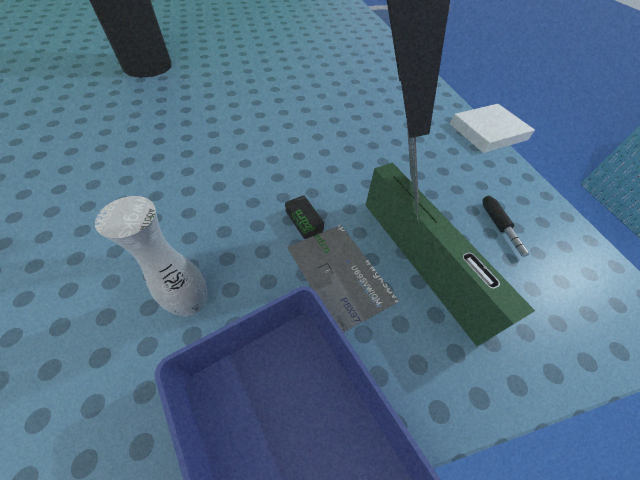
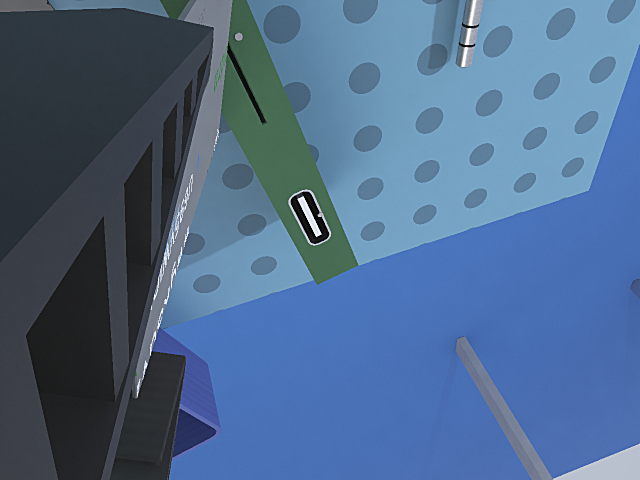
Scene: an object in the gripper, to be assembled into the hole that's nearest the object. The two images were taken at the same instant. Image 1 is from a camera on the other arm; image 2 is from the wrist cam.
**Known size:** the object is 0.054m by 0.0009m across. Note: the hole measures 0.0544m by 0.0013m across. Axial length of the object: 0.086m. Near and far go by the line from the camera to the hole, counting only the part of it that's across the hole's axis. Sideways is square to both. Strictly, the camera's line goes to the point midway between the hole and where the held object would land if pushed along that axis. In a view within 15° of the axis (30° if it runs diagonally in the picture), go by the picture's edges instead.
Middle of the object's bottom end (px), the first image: (414, 196)
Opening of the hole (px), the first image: (414, 197)
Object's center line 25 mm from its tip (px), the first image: (413, 171)
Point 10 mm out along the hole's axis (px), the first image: (418, 188)
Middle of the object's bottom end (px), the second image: (226, 45)
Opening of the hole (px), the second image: (225, 42)
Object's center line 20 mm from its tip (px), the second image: (213, 78)
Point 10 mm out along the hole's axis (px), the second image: (232, 60)
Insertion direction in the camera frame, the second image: [-0.31, -0.67, 0.67]
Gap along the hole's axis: 1.5 mm
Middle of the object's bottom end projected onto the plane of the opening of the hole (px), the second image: (224, 43)
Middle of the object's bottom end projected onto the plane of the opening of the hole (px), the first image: (414, 198)
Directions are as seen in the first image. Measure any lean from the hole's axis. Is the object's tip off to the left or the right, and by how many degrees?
The right, 18°
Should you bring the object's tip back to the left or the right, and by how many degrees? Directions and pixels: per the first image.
The left, 18°
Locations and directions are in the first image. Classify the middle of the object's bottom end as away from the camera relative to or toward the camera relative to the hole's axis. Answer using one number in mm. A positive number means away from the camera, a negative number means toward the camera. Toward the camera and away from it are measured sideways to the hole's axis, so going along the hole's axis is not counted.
-0.2
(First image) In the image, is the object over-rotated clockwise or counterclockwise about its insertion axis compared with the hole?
clockwise
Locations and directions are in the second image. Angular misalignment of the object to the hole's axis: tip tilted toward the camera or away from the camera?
Away
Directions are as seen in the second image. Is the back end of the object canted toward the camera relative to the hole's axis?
Yes
